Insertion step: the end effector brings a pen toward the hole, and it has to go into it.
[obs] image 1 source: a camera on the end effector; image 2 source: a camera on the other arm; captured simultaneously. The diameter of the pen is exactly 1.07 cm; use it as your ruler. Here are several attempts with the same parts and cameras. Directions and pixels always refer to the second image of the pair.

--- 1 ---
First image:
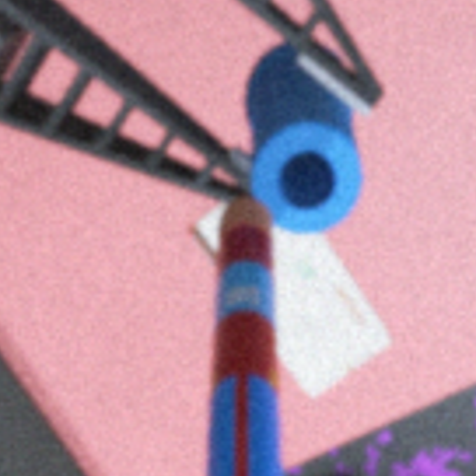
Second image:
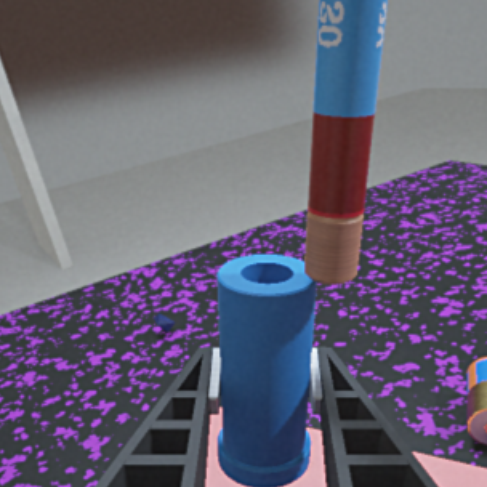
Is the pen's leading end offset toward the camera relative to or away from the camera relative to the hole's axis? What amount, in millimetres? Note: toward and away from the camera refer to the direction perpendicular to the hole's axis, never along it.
Toward, 4 mm
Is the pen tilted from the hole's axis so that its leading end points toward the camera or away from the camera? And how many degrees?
0.0 degrees

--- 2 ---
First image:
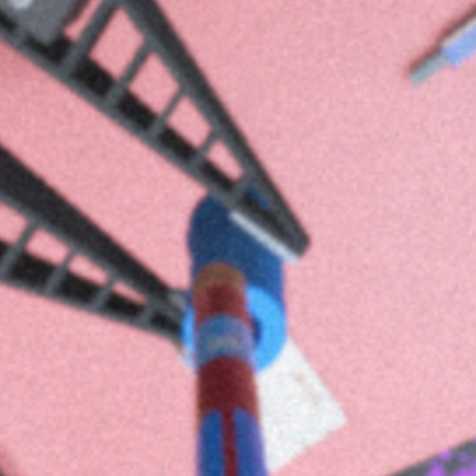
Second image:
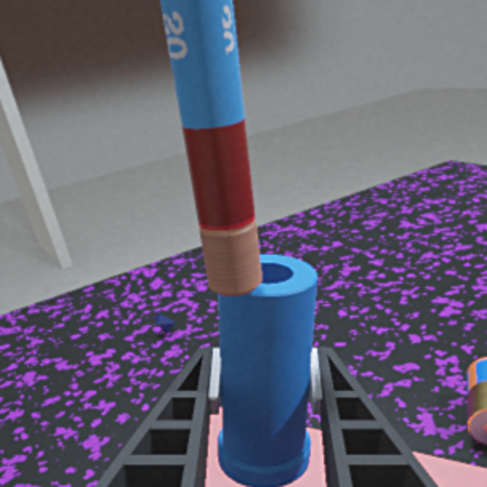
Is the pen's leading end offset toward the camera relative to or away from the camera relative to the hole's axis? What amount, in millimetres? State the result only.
Toward, 9 mm
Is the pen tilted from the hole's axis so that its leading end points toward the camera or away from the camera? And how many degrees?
Away, 1.6 degrees

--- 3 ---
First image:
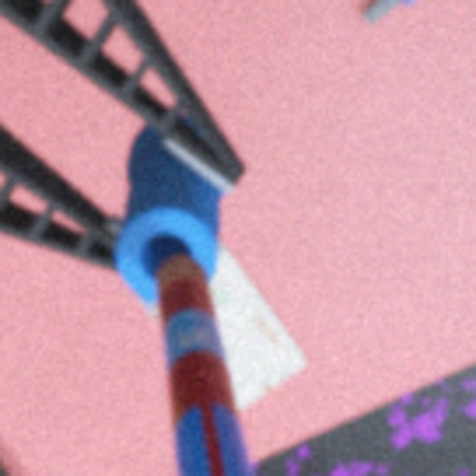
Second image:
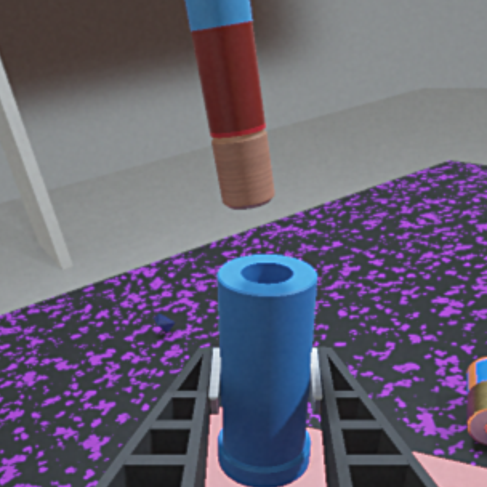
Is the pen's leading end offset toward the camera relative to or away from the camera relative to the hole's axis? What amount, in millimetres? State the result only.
Away, 2 mm
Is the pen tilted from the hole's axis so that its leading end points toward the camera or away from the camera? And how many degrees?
Toward, 0.7 degrees

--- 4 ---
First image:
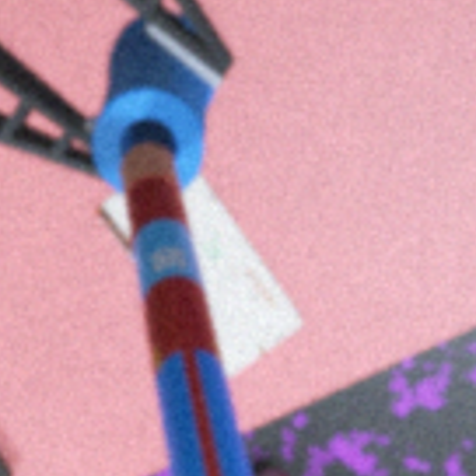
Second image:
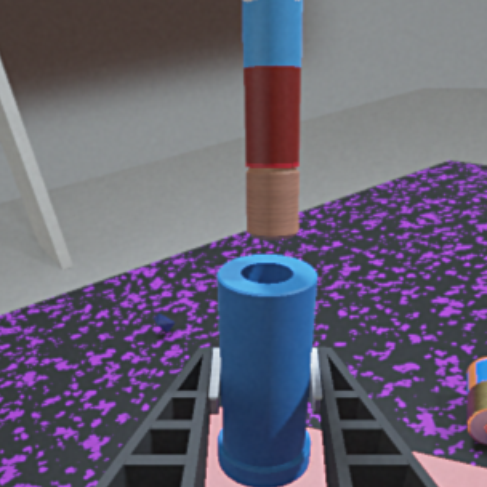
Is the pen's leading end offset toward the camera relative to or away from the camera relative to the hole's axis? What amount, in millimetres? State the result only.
Away, 1 mm
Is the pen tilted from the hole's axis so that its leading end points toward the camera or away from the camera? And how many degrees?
Toward, 9.8 degrees

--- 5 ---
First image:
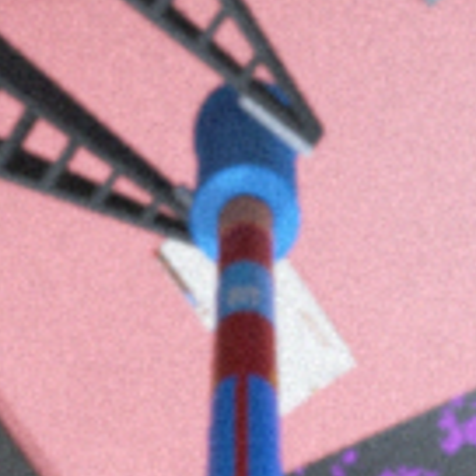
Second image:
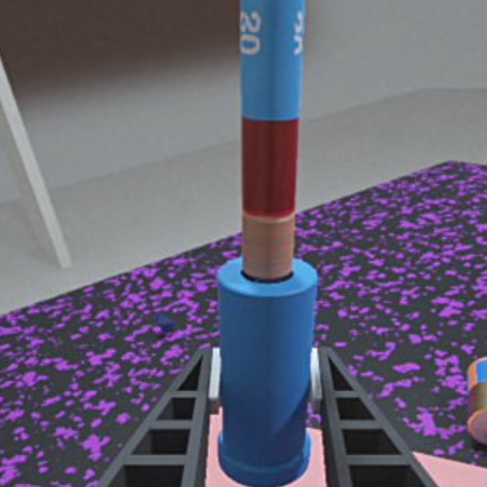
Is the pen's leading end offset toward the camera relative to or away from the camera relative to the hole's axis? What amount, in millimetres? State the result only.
0 mm
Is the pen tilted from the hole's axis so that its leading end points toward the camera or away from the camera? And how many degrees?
0.0 degrees
